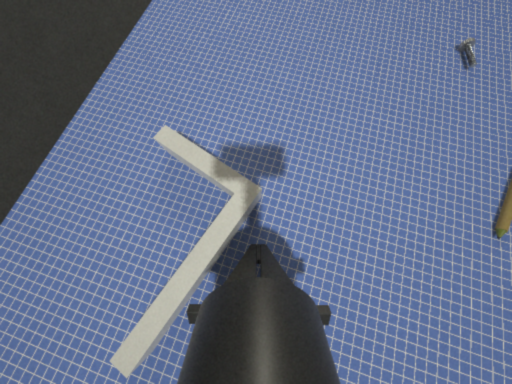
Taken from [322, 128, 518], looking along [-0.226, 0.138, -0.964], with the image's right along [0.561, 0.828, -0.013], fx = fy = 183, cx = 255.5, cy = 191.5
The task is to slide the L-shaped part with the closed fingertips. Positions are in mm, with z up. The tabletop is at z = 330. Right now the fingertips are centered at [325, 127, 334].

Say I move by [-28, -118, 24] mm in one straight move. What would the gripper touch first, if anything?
The L-shaped part

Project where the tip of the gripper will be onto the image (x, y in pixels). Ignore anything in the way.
[113, 303]
